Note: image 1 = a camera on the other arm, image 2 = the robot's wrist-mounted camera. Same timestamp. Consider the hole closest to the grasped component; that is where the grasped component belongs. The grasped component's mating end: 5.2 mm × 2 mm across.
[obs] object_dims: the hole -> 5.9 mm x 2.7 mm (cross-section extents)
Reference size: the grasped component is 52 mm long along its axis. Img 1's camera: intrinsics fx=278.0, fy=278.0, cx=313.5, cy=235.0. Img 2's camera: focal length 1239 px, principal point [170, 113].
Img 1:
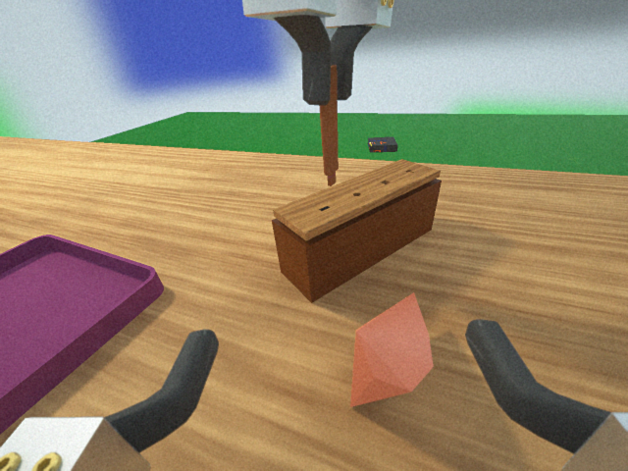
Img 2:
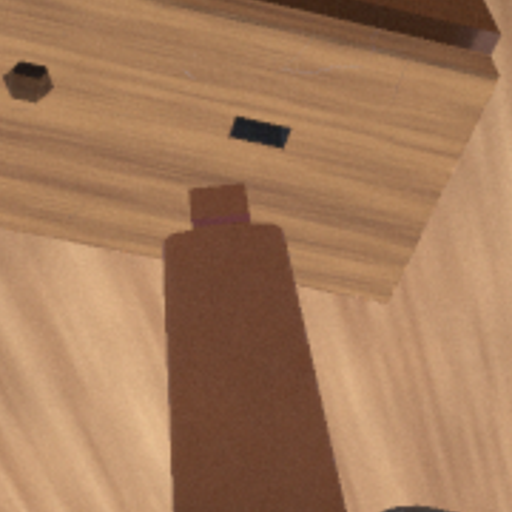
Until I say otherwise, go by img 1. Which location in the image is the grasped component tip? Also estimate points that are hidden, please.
[331, 184]
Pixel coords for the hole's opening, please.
[324, 208]
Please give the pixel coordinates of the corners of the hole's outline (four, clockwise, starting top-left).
[318, 209], [327, 205], [330, 207], [321, 211]
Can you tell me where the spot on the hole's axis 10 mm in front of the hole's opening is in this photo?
[323, 191]
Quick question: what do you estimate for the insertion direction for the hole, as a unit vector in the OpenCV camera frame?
[0.07, 0.82, 0.57]
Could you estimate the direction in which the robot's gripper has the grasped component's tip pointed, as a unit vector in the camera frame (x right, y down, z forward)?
[0.08, 0.81, 0.58]
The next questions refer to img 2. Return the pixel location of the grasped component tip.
[217, 194]
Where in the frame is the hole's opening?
[259, 132]
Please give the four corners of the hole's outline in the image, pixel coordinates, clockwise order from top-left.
[235, 115], [292, 127], [283, 149], [228, 137]
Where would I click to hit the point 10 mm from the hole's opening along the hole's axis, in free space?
[269, 192]
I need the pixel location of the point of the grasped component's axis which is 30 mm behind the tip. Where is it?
[250, 446]
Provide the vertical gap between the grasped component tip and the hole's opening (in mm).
12 mm
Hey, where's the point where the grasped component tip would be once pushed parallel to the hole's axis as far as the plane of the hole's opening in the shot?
[209, 119]
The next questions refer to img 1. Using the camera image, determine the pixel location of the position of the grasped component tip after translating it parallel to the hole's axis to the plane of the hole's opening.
[332, 205]
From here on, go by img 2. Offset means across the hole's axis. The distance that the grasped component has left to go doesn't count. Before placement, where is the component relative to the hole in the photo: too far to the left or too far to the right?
It's too far to the left.
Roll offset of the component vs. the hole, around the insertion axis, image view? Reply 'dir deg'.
ccw 21.0
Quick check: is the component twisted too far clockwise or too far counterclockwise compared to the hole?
counterclockwise
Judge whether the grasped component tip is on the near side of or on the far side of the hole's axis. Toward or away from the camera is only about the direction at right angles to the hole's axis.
Near side
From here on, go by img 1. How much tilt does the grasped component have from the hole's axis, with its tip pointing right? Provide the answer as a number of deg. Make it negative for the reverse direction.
0.6
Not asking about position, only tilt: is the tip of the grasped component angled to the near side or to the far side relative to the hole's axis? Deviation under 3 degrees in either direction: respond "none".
none
